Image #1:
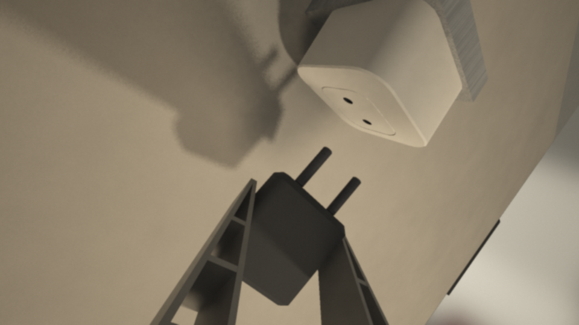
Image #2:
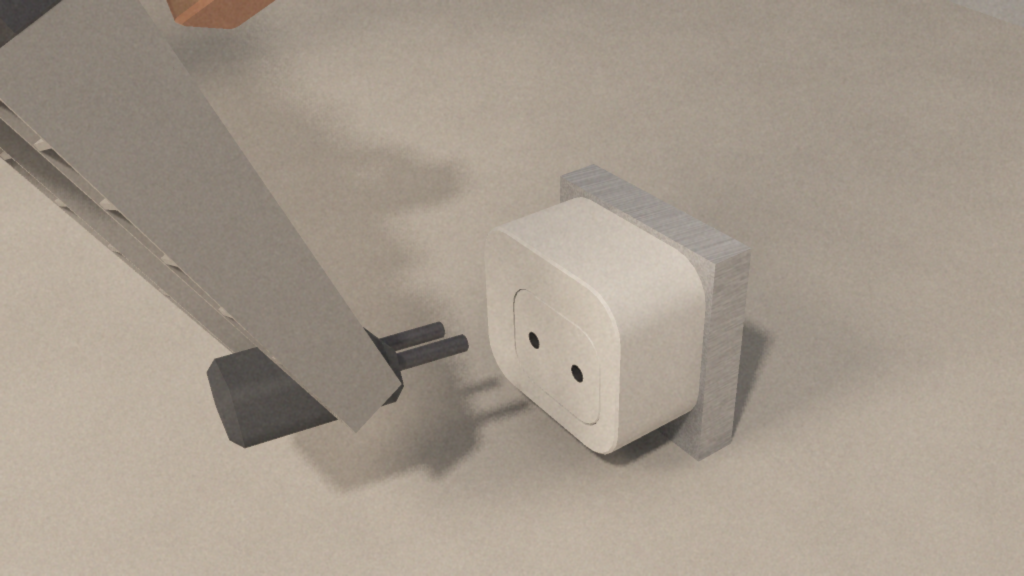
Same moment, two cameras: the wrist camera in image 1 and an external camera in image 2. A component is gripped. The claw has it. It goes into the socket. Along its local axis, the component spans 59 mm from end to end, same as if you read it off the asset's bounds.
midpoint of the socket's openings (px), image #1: (358, 112)
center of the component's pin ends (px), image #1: (343, 164)
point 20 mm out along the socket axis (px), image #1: (335, 147)
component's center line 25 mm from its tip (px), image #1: (304, 210)
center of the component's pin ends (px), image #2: (454, 335)
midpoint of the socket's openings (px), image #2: (555, 356)
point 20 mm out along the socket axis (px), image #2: (493, 384)
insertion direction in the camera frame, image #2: [0.82, -0.33, 0.47]
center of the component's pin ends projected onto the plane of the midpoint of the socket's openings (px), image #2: (540, 299)
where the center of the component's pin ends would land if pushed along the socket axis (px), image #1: (377, 110)

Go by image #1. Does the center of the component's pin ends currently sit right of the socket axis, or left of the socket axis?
right

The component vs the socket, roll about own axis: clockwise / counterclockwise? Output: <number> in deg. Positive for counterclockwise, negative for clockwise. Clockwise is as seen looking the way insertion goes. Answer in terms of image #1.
22

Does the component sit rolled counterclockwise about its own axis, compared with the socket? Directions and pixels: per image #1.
yes

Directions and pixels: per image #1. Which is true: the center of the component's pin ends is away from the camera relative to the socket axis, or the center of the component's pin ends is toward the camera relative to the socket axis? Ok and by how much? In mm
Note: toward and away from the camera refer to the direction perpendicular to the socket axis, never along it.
14.8 mm toward

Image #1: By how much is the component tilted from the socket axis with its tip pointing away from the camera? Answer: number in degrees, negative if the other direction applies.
8

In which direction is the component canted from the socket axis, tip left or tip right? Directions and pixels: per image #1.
right

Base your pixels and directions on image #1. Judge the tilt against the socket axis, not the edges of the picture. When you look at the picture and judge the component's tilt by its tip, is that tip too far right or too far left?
The tip is too far right.

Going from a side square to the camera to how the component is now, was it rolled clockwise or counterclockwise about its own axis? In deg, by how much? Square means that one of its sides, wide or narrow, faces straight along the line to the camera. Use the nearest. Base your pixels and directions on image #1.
27° clockwise

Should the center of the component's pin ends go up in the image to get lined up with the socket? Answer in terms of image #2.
no

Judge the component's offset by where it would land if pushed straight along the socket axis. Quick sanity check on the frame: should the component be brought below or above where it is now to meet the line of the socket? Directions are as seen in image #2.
Below

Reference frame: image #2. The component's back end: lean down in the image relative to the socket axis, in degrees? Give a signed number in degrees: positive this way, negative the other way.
-7

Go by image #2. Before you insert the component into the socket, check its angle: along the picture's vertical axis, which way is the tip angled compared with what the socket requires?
Down
